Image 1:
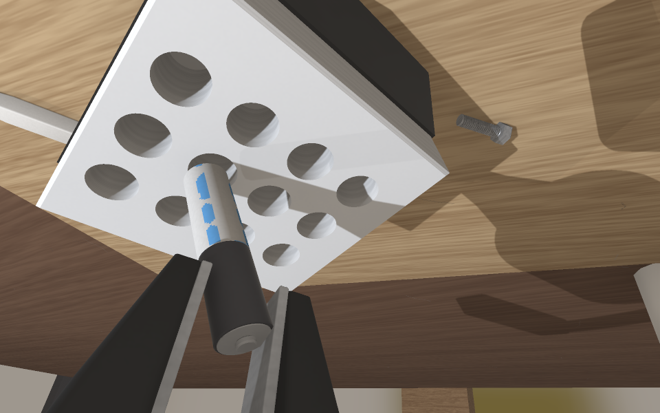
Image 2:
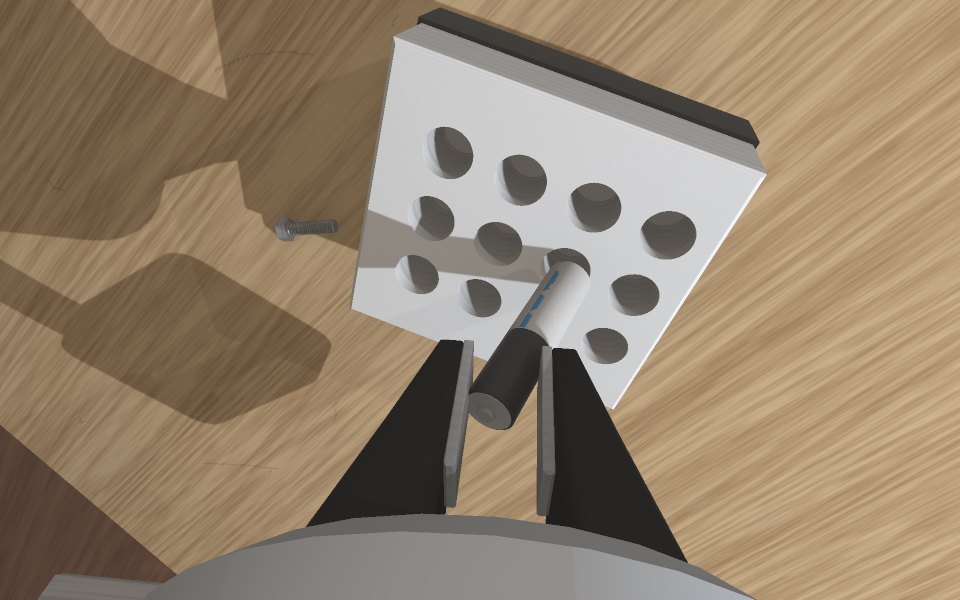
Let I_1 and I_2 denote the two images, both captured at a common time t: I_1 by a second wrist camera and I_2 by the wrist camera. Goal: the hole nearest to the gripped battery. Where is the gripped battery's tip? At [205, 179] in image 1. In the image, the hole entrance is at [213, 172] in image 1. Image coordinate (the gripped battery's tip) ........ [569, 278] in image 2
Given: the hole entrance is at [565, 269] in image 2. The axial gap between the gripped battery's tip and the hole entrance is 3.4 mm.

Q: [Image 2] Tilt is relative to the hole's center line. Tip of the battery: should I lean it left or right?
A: Left.

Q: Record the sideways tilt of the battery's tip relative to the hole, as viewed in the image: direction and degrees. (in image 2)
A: Right, 13°

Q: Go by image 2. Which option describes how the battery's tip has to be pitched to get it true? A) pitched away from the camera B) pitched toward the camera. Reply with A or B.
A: A

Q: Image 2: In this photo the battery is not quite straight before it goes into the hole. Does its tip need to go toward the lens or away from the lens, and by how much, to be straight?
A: Away from the lens, 7°

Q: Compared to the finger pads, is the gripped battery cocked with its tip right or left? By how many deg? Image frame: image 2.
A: 22° right

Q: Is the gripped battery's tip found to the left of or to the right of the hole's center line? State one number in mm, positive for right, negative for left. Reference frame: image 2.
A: 1

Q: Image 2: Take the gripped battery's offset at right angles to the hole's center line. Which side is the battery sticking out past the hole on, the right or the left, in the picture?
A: right
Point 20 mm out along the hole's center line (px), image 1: [204, 231]
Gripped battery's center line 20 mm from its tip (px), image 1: [220, 238]
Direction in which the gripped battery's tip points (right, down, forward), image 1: [-0.37, -0.68, 0.64]
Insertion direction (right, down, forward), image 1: [-0.12, -0.71, 0.69]
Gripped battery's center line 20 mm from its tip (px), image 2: [537, 330]
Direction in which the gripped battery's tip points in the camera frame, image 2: [0.45, -0.59, 0.67]
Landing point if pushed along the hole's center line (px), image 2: [571, 271]
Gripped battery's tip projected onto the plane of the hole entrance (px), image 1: [207, 170]
